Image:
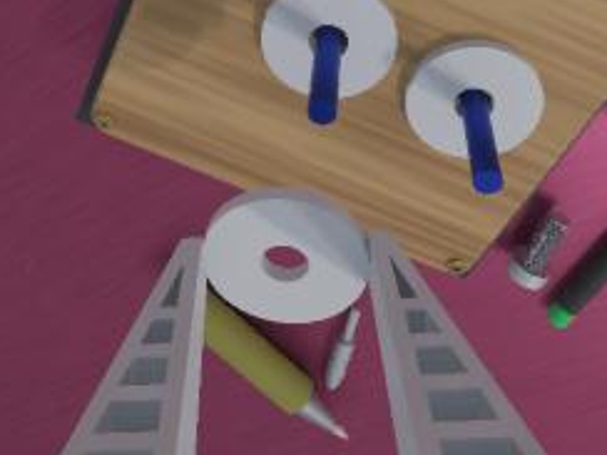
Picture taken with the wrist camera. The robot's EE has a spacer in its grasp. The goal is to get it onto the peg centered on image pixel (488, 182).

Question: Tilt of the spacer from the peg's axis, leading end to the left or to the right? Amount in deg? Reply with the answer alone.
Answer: 0°
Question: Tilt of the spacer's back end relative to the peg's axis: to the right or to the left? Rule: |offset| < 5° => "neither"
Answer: neither
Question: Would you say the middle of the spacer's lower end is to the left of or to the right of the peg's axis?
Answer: Left
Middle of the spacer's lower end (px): (286, 250)
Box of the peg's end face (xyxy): [472, 170, 503, 194]
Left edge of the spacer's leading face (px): (206, 248)
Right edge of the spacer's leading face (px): (369, 251)
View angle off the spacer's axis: 44°
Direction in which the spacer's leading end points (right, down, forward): [0.13, -0.49, 0.86]
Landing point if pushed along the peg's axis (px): (295, 177)
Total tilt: 0°
